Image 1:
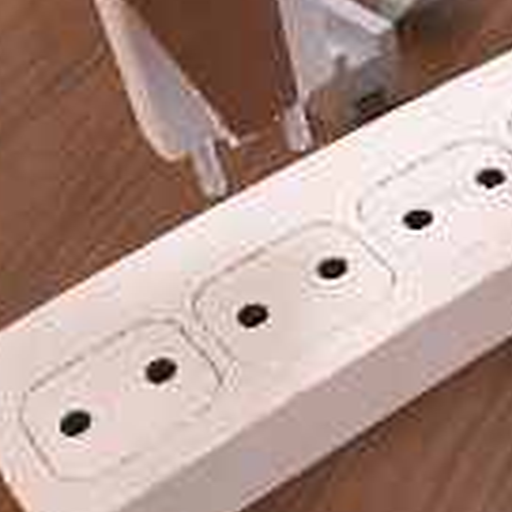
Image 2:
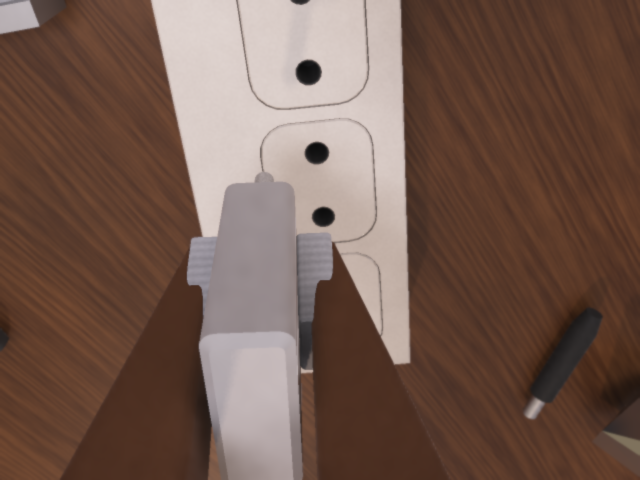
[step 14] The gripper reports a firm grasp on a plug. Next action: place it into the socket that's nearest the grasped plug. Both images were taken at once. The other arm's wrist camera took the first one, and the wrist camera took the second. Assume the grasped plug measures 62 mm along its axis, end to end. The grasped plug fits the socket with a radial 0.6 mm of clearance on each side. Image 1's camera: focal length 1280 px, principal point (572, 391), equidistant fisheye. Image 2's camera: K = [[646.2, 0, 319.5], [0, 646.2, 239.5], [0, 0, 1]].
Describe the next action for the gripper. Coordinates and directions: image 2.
Tilt the plug's back end 3° toward the viewer, pivoting on its tip. Twist it 4° anticlockwise, as seen from its back end. Shift the plug 13.4 mm to the right and 3.0 mm away from the viewer. Then guide it straight in.
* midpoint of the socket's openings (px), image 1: (293, 291)
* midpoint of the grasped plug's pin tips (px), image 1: (258, 167)
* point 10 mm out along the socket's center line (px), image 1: (284, 254)
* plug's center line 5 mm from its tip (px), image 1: (252, 148)
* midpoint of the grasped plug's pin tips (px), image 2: (267, 214)
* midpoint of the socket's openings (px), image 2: (320, 185)
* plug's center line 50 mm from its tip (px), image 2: (258, 369)
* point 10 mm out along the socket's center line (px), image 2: (321, 203)
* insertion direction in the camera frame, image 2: [-0.04, -0.52, 0.86]
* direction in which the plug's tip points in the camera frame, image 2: [-0.04, -0.56, 0.83]
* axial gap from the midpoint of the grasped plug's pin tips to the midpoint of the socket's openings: 21.1 mm
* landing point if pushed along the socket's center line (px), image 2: (269, 175)
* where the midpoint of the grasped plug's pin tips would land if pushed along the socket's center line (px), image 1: (277, 247)
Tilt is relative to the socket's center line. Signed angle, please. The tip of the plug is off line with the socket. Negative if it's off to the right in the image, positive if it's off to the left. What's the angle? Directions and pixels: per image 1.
-3°
